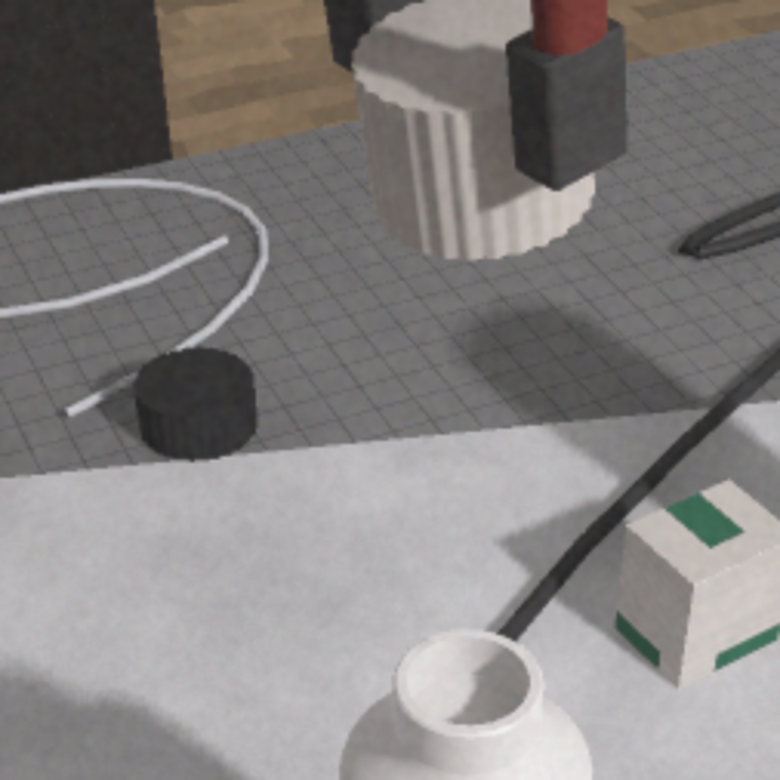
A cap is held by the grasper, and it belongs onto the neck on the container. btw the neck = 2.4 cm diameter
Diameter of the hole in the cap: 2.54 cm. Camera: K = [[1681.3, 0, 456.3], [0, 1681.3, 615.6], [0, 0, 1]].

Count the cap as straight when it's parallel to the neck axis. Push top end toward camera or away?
away
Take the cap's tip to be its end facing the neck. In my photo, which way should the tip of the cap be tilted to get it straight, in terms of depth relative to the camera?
Toward the camera
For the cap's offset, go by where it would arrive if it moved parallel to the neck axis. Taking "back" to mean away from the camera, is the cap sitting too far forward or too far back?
too far back
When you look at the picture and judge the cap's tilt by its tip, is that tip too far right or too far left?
The tip is too far right.
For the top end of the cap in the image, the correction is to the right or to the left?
right
